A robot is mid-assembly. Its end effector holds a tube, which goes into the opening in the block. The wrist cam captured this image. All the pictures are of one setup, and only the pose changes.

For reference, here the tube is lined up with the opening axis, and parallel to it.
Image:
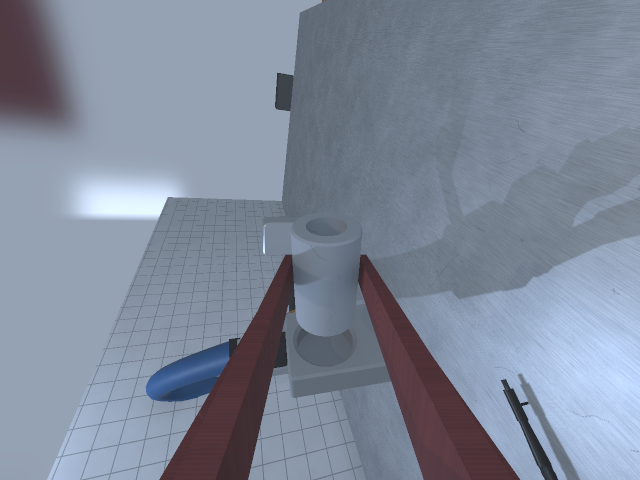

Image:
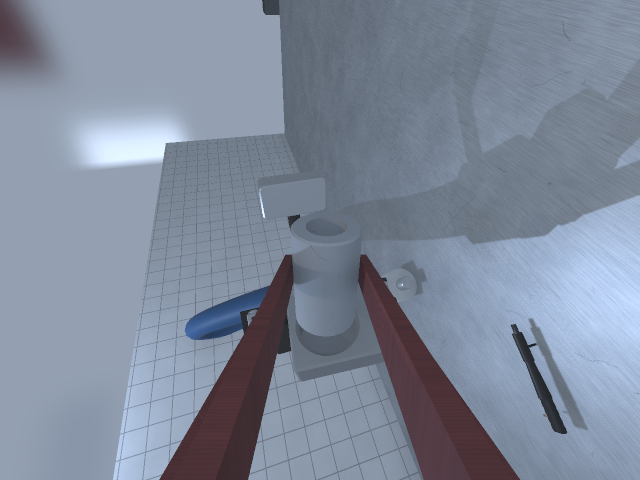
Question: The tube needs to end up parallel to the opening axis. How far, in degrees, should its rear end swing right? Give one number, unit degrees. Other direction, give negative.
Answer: -8
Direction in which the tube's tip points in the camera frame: [0.00, 0.86, 0.50]
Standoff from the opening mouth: 12.0 mm
